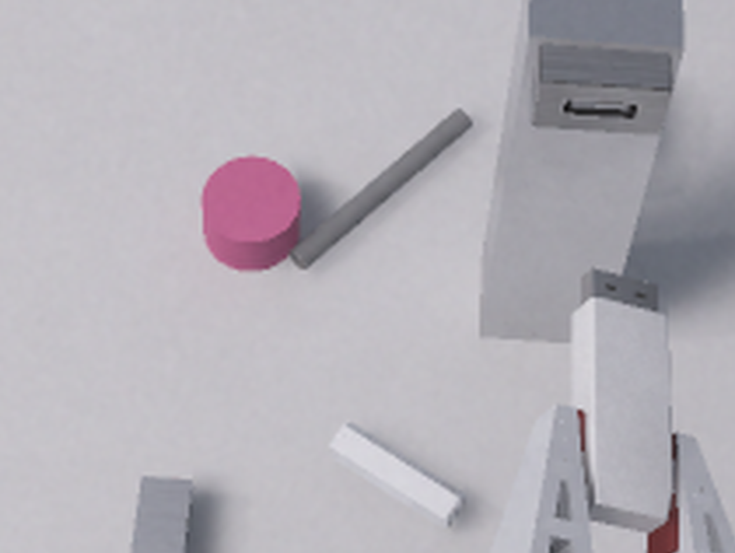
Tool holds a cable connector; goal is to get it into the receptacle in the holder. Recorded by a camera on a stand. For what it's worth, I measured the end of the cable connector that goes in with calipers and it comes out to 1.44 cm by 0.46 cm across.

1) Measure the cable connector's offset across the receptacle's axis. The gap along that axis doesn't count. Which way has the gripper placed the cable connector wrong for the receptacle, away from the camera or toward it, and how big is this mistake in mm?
Toward the camera, 7 mm.

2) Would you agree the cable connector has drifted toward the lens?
Yes

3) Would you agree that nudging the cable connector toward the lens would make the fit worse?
Yes

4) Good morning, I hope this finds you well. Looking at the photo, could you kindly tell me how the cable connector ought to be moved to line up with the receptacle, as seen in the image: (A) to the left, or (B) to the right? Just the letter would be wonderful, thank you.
A

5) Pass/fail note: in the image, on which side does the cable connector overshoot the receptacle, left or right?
Right

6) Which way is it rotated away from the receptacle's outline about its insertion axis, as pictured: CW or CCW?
CW

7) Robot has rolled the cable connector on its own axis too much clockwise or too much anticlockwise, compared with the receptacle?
clockwise
